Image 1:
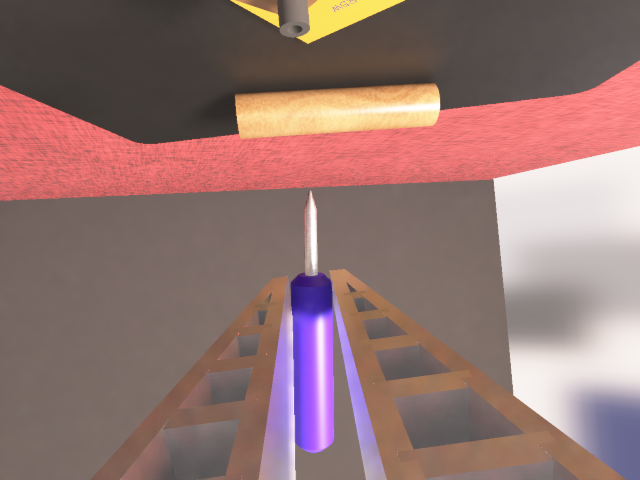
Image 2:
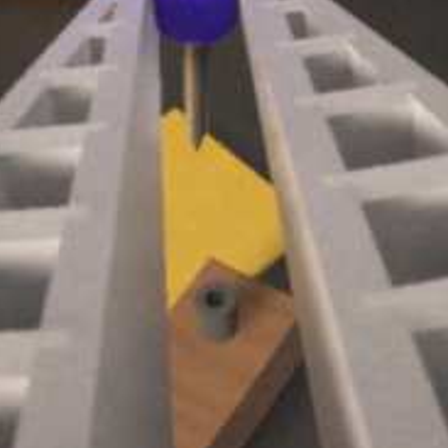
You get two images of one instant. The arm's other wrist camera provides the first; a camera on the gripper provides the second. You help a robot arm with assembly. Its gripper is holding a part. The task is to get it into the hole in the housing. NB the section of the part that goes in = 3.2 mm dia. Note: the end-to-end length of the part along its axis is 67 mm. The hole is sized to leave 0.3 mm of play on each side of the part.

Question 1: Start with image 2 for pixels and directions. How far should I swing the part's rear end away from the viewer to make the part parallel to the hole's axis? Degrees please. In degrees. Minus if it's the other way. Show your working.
If it were straight, the part would be seen about 39° from end-on
It's seen about 46° from end-on
Its rear end leans 46 - 39 = 7° away from the viewer, so its tip points toward the viewer
Final answer: -7
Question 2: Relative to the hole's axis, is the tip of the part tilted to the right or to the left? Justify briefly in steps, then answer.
Tip at (196, 151)
20 mm back along its center line: (195, 38)
If it were straight, that would be at (184, 51)
The difference has a component of 12.9 px to the right
At about 7.98 px/mm, that's 12.9 / 7.98 = 1.6 mm
Its rear end leans asin(1.6 / 20) = 5° that way, so its tip points to the left
Final answer: Left
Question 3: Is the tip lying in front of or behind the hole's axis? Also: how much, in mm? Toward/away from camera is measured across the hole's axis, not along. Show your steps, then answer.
Image 2: tip at (196, 151), hole at (215, 298)
Image 1: tip at (310, 190), hole at (294, 29)
Let g be the gap along the axis, d the offset away from image 2's camera, and s the offset to the right in image 2
s ≈ 0.1 mm
In image 2 it looks 20.9 mm out along the axis: 0.48 g + 0.87 d = 20.9
In image 1 it looks 35.3 mm out along the axis: 0.89 g + 0.46 d + 0.01 s = 35.3
Solving: g = 38.1 mm, d = 3.0 mm
Final answer: 3.0 mm behind
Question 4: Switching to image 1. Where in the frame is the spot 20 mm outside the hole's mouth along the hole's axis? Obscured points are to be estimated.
(302, 112)
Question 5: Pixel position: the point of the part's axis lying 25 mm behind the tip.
(311, 289)
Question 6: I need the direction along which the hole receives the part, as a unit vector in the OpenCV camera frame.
[-0.09, -1.00, 0.00]
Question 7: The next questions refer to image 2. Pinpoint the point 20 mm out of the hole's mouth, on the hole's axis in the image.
(207, 237)
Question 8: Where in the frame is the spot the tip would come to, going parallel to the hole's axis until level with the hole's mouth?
(213, 285)
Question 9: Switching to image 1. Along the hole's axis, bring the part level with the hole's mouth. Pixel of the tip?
(295, 35)
